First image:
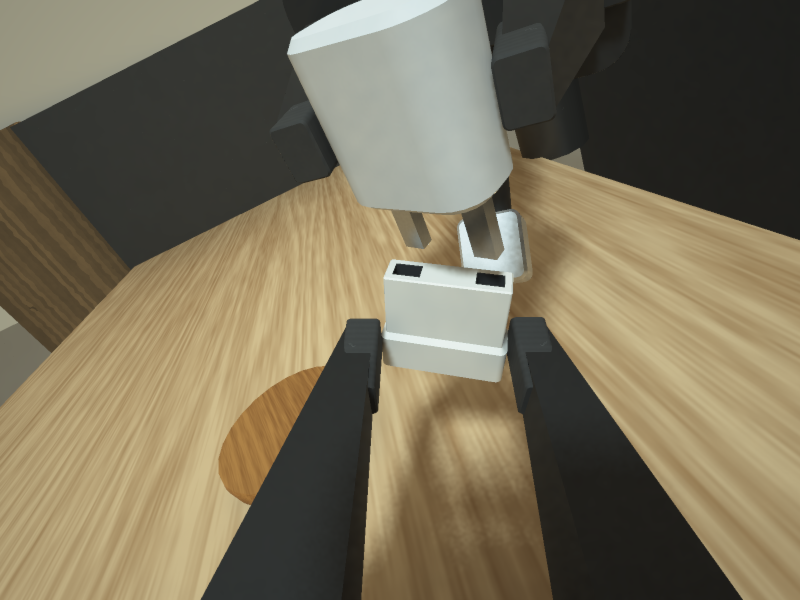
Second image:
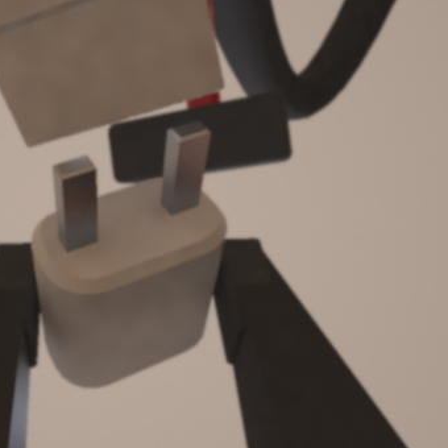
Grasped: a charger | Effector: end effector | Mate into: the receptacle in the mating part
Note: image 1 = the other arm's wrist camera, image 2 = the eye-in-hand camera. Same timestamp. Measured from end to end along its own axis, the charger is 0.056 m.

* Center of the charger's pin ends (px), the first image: (452, 249)

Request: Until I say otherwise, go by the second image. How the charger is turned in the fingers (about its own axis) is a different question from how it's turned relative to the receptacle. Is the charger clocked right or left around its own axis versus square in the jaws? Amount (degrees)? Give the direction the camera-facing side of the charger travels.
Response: 24.3° right
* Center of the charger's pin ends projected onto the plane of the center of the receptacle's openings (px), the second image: (123, 117)
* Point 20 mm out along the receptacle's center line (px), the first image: (453, 206)
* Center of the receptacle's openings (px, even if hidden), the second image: (121, 107)
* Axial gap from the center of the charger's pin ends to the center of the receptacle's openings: 5.8 mm
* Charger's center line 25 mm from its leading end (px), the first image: (423, 163)

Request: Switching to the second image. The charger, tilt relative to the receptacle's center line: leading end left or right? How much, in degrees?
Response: 17.0° right

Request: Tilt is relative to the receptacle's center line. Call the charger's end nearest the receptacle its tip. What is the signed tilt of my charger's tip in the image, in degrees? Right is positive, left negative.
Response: 17.0°

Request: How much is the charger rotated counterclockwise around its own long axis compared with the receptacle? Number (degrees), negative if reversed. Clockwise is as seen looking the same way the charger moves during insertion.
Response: -24.3
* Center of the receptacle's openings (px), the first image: (448, 274)
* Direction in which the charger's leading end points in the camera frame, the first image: [0.34, 0.70, 0.63]

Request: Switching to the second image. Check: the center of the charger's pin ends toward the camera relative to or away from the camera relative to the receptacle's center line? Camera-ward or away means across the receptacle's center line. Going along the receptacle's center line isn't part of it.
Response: Toward

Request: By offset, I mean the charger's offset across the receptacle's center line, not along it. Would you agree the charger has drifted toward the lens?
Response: Yes
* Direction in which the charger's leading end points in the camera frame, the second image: [-0.03, -0.70, -0.71]

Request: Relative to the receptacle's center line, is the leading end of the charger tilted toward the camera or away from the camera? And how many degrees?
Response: 8.5° toward
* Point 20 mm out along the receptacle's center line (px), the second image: (152, 197)
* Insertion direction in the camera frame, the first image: [0.02, 0.77, 0.64]
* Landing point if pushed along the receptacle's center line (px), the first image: (451, 267)
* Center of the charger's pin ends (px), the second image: (133, 146)
